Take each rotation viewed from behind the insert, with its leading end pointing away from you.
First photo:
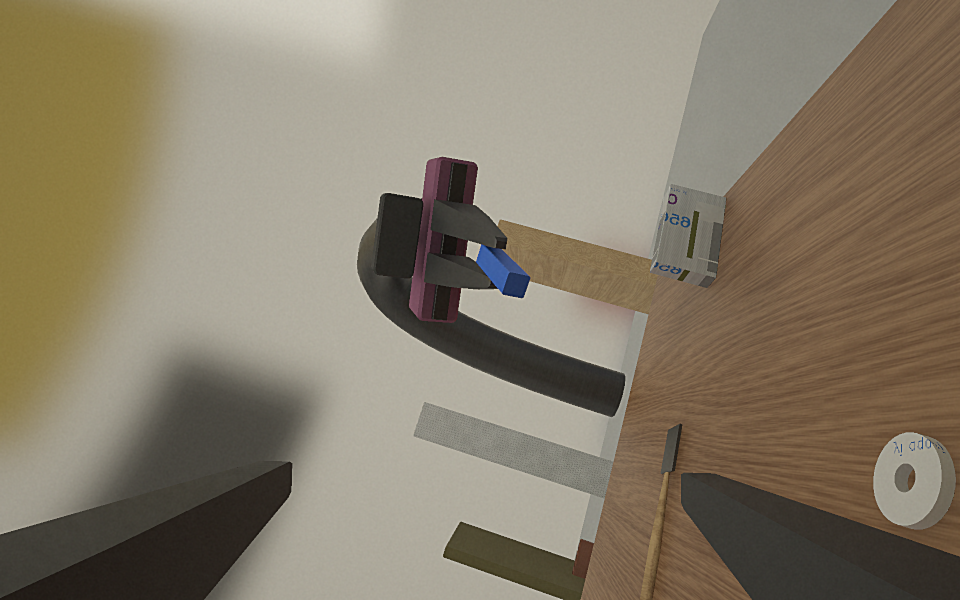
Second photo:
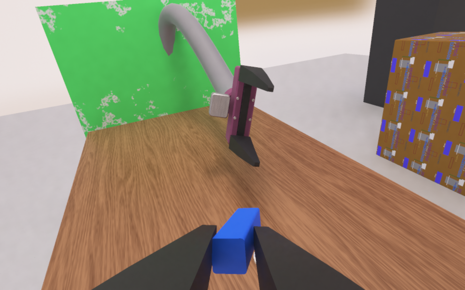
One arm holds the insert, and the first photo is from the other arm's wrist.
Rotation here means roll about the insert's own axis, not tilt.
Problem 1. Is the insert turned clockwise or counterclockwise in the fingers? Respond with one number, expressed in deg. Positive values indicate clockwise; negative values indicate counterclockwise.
-6
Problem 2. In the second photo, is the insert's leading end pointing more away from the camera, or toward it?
Away
